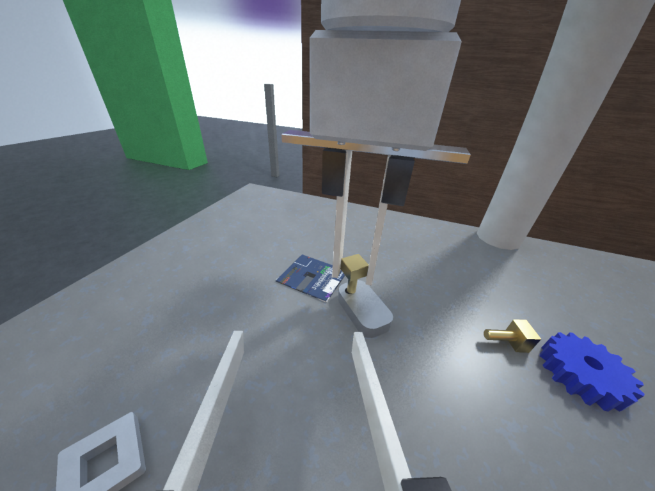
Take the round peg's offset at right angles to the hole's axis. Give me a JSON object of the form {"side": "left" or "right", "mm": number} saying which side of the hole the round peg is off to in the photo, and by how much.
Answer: {"side": "right", "mm": 1.9}
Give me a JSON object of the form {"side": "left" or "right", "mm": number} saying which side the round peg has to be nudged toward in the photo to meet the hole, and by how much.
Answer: {"side": "left", "mm": 1.9}
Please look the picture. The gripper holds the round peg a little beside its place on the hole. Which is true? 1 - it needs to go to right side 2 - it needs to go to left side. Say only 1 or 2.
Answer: 2
